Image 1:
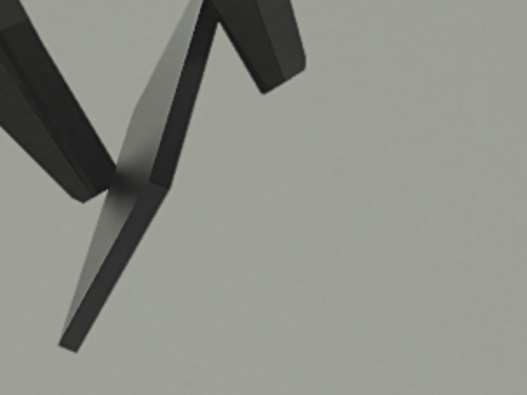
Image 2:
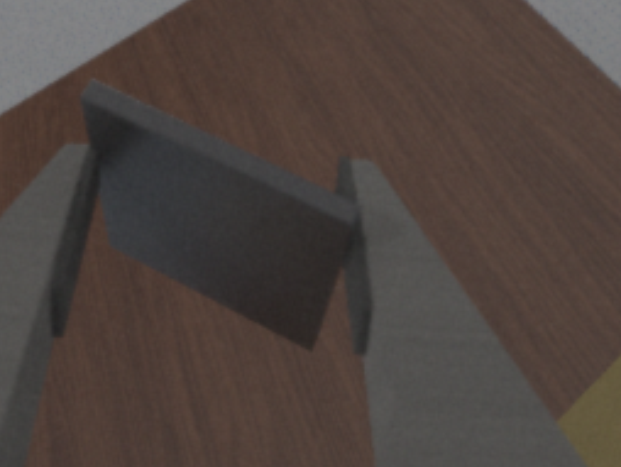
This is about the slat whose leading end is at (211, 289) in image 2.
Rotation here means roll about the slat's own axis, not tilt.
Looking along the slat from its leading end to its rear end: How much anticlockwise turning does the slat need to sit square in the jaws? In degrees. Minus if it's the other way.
-24

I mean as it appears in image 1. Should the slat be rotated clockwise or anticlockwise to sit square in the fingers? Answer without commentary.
clockwise

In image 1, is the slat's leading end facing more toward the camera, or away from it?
toward

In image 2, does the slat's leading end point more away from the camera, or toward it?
away

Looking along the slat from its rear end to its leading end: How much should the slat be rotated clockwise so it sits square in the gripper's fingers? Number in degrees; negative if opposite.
-24
